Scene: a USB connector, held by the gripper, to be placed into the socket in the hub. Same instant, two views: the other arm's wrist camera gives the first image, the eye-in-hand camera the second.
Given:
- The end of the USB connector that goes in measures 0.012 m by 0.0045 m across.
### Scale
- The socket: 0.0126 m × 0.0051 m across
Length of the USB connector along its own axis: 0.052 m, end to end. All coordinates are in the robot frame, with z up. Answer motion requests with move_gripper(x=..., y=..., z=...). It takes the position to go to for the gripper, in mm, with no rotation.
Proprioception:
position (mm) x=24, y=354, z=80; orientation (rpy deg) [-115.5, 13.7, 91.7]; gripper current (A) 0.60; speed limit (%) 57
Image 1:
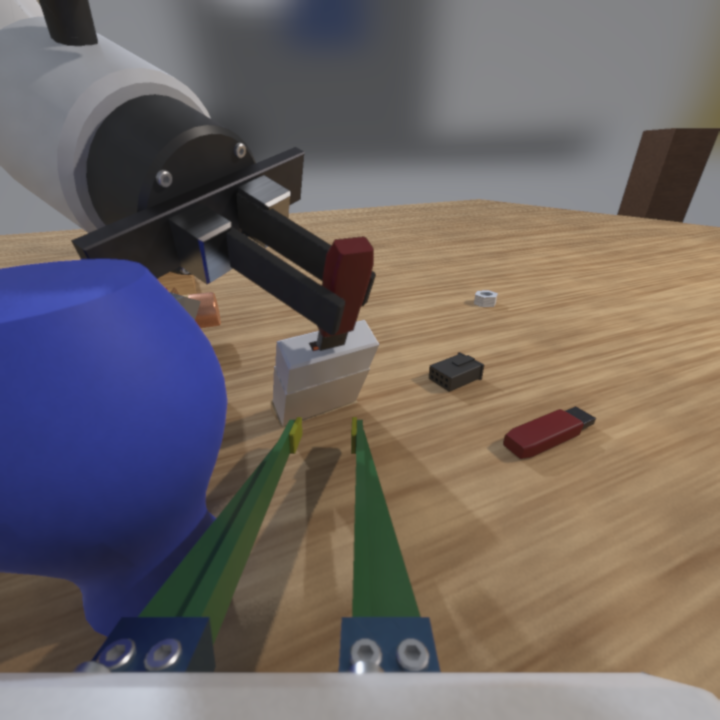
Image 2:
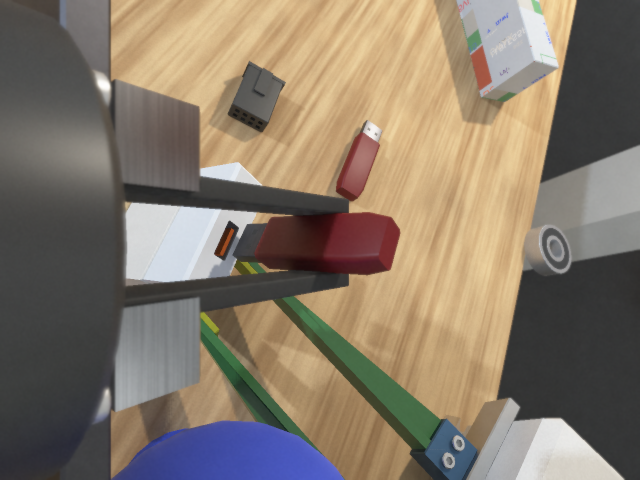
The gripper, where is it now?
x=24, y=354, z=80
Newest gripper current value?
0.60 A
